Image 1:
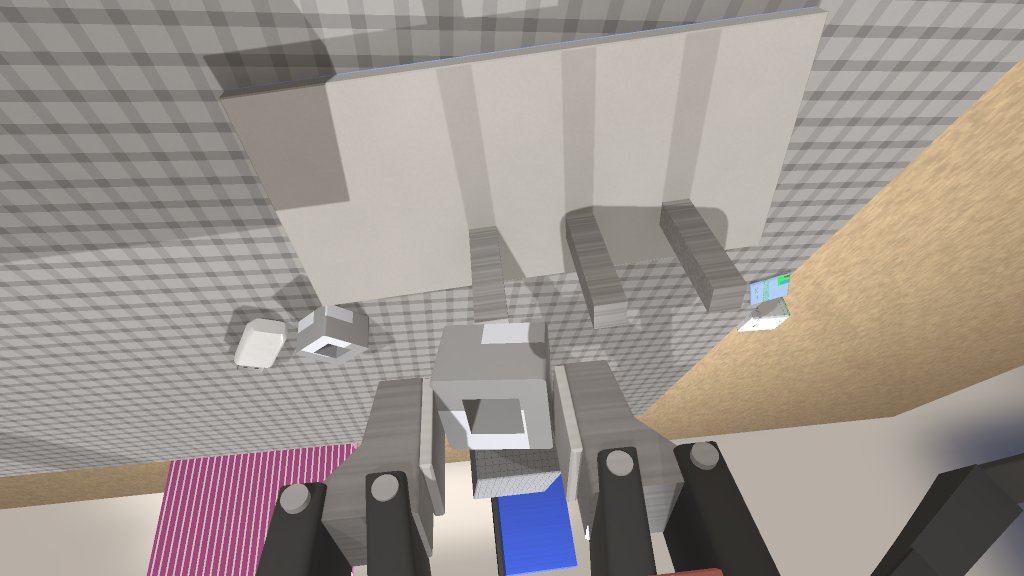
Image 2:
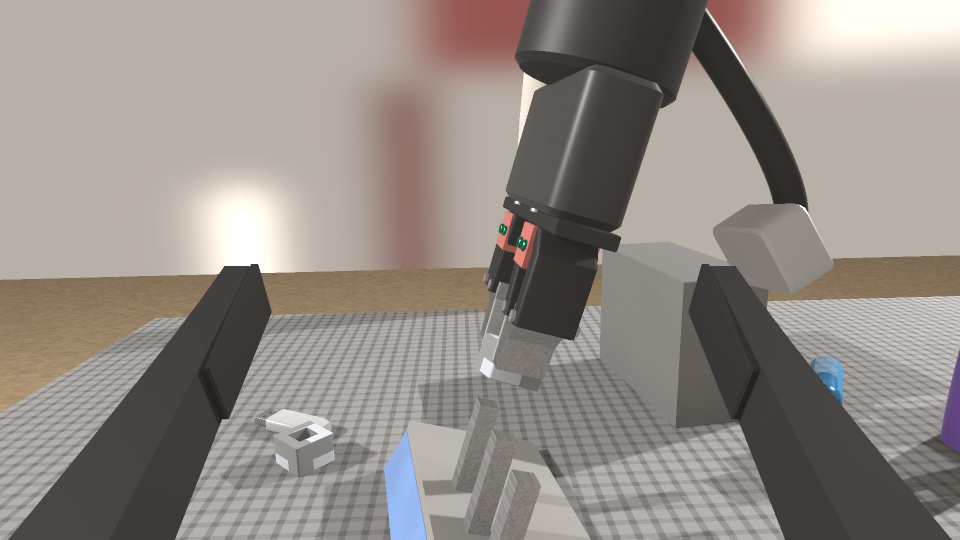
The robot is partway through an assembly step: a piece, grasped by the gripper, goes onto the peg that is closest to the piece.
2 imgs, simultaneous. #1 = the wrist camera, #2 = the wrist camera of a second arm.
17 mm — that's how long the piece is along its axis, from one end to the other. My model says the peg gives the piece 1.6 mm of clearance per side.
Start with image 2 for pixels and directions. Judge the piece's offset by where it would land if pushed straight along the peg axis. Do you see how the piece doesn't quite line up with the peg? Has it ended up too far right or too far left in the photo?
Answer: It's ended up too far right.
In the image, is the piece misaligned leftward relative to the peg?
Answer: No
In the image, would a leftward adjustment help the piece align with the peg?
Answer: Yes
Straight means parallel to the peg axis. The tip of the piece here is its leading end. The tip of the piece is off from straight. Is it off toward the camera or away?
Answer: toward
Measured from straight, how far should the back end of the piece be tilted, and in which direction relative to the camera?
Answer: 10°, toward the camera
